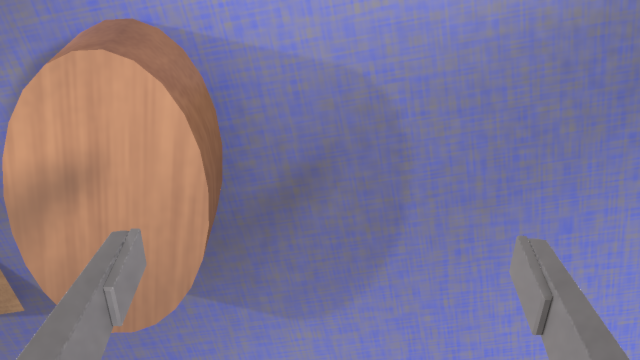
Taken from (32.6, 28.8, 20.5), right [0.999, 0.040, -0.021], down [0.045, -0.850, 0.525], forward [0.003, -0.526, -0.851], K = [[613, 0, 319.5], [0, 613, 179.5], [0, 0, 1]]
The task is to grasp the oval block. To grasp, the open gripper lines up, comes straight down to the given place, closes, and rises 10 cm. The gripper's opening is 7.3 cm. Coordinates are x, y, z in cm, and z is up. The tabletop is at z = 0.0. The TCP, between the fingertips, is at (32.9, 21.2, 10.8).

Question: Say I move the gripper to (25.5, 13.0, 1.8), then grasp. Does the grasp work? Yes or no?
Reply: Yes
